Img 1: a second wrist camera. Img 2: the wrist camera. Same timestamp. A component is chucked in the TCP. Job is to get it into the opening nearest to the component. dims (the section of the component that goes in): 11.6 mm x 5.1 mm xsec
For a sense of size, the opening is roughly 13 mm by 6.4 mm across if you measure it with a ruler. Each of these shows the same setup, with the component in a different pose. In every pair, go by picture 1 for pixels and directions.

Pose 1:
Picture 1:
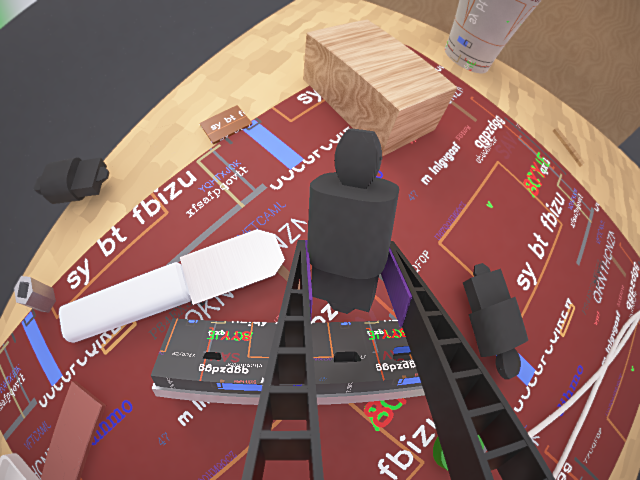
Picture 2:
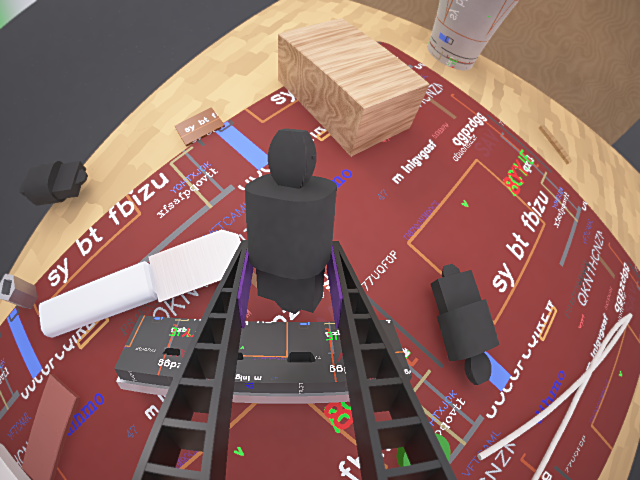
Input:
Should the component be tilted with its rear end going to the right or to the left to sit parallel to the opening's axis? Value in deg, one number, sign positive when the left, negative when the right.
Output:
0

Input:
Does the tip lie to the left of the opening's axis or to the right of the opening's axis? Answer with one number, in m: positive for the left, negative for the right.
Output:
0.0052

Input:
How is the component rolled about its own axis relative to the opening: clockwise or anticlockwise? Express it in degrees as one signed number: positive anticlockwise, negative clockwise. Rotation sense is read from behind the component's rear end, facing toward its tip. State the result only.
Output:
-25

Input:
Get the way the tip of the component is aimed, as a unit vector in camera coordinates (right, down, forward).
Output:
[-0.06, 0.88, 0.47]

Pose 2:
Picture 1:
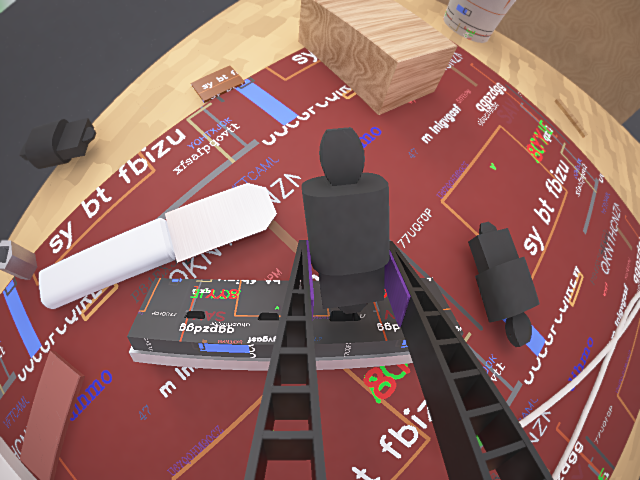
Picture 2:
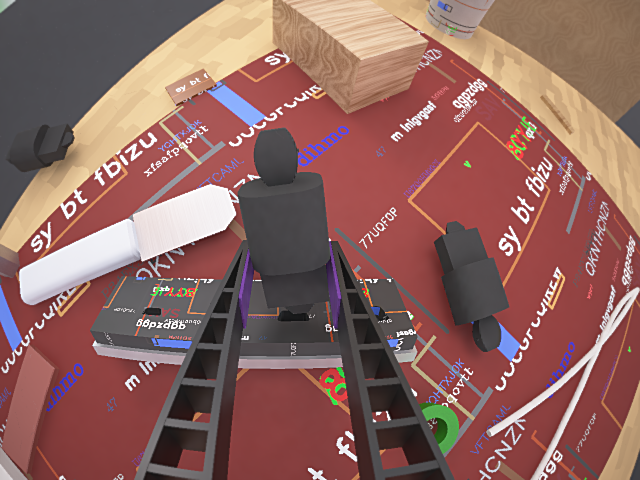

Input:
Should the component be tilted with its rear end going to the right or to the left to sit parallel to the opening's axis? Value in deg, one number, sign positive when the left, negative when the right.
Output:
-10

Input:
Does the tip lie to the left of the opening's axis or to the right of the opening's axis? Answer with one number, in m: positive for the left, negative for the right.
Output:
-0.0029

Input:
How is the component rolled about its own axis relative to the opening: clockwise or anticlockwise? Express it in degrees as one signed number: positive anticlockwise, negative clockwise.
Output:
-1

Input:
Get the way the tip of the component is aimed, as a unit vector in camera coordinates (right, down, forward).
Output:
[0.10, 0.90, 0.43]

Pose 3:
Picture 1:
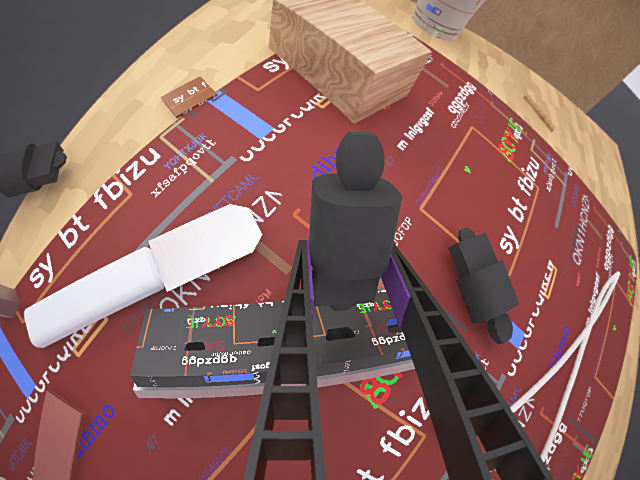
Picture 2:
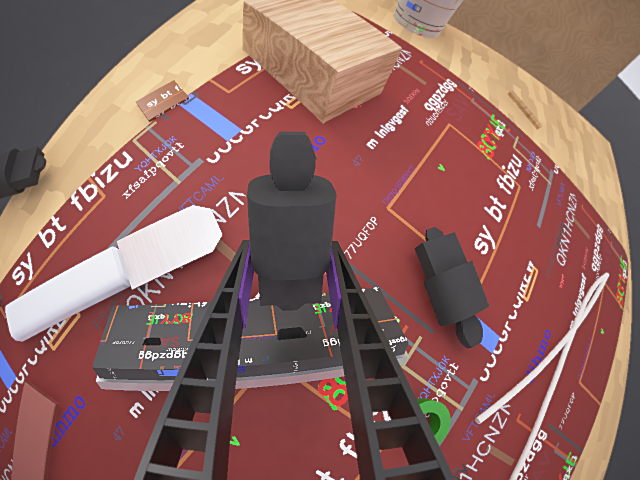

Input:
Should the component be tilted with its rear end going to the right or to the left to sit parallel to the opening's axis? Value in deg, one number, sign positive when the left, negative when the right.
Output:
0

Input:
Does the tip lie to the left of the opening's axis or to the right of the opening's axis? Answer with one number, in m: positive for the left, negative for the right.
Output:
0.0013

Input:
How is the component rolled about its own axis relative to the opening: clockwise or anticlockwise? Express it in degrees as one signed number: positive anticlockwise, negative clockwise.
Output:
-3

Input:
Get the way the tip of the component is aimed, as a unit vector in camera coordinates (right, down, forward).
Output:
[-0.06, 0.85, 0.53]

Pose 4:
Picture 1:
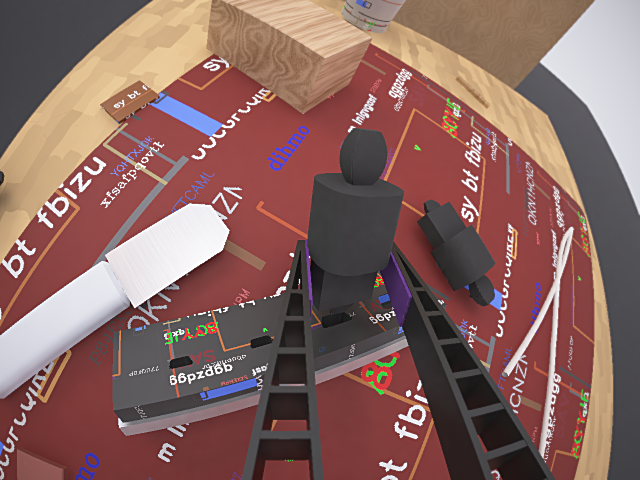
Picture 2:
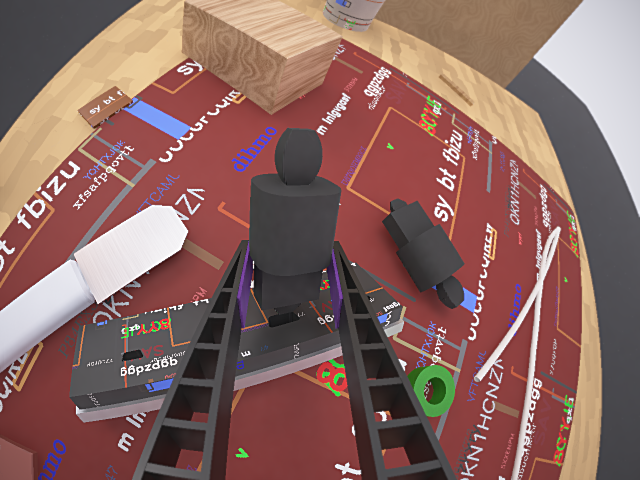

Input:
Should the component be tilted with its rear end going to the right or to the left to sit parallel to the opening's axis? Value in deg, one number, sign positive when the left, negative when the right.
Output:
4

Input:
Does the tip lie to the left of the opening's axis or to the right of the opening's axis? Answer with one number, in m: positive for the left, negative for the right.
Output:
-0.0004

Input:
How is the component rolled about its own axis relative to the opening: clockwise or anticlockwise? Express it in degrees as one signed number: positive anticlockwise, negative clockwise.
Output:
0

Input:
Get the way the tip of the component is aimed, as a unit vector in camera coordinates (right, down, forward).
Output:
[-0.12, 0.90, 0.43]

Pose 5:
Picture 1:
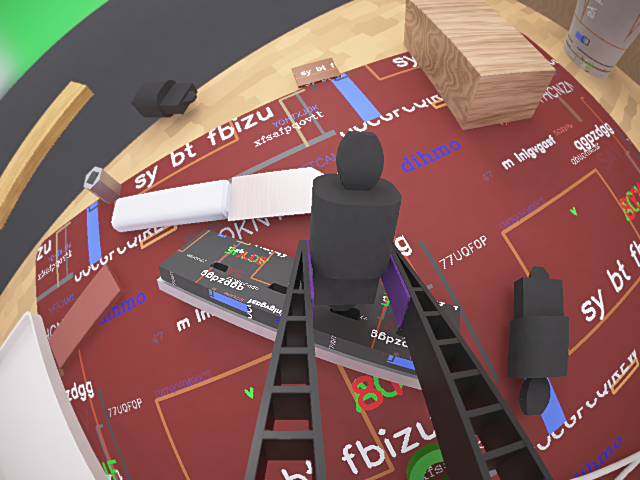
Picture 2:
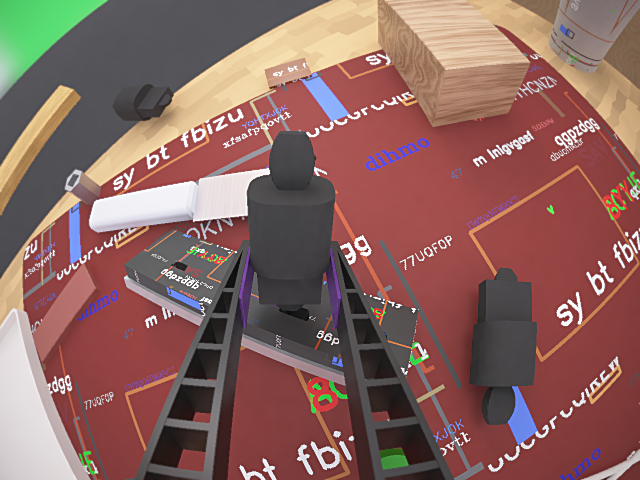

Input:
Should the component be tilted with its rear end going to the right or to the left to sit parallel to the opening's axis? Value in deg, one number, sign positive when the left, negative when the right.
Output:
-3

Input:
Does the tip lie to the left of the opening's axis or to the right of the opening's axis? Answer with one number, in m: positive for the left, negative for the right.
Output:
0.0025

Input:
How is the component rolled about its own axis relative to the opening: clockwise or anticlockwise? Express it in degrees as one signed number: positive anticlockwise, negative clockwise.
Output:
24

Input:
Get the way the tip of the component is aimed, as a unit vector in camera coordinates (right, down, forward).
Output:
[-0.06, 0.85, 0.52]
